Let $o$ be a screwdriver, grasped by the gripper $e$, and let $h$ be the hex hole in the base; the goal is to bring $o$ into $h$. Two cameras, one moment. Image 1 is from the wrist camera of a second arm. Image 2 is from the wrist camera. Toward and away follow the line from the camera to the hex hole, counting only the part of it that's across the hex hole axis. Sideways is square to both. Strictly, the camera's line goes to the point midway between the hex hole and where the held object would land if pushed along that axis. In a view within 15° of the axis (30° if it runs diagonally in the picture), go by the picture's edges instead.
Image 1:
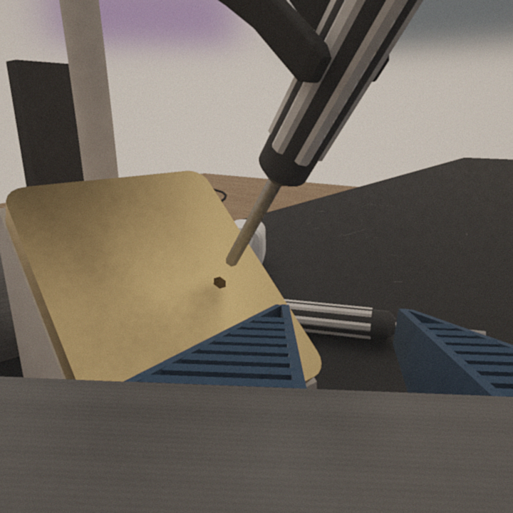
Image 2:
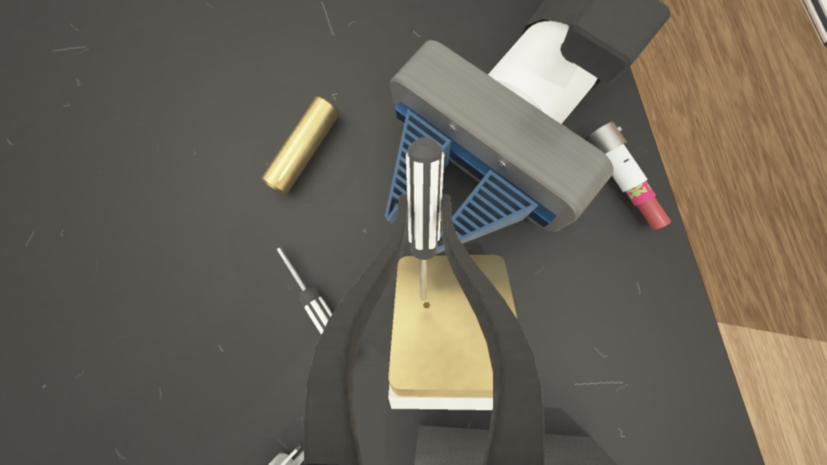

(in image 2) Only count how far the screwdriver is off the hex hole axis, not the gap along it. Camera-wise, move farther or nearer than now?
Farther
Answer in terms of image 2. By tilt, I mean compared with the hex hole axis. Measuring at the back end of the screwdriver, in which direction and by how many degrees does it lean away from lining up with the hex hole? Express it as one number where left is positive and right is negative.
-3°
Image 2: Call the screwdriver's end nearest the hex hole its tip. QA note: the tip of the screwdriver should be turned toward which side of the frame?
Right
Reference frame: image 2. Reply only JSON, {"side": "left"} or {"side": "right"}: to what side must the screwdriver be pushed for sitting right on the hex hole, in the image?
{"side": "right"}
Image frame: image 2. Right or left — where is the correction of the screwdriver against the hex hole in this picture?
Right
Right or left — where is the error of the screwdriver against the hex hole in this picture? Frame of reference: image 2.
Left
